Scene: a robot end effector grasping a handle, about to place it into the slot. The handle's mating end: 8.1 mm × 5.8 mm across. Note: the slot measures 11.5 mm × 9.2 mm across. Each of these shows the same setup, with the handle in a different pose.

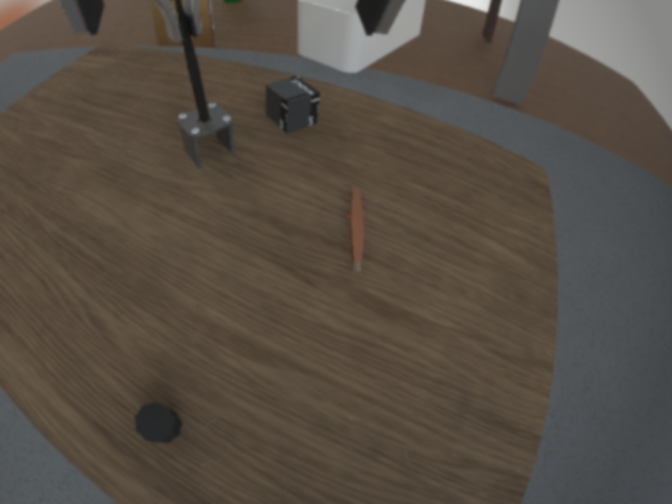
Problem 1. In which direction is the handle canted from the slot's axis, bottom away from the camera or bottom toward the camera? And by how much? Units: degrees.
away, 6 degrees
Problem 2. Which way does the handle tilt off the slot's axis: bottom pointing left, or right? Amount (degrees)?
right, 3 degrees
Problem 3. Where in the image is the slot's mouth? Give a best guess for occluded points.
[204, 120]

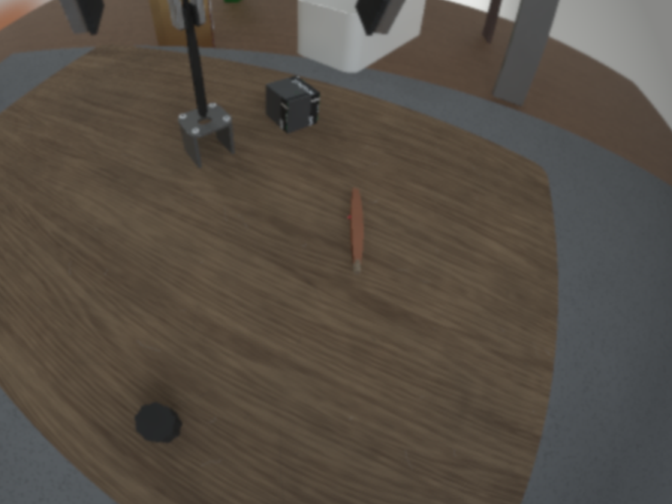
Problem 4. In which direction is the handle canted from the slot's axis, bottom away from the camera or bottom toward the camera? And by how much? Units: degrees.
0 degrees
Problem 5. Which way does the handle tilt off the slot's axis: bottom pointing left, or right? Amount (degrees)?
0 degrees
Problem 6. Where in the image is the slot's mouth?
[204, 120]

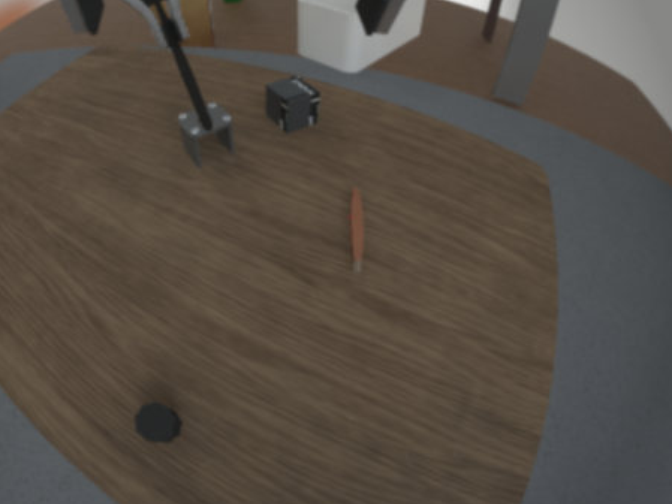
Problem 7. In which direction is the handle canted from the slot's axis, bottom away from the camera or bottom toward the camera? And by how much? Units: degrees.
0 degrees
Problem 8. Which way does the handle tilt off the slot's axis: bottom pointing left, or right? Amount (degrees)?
right, 11 degrees
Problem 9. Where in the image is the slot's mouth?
[204, 120]
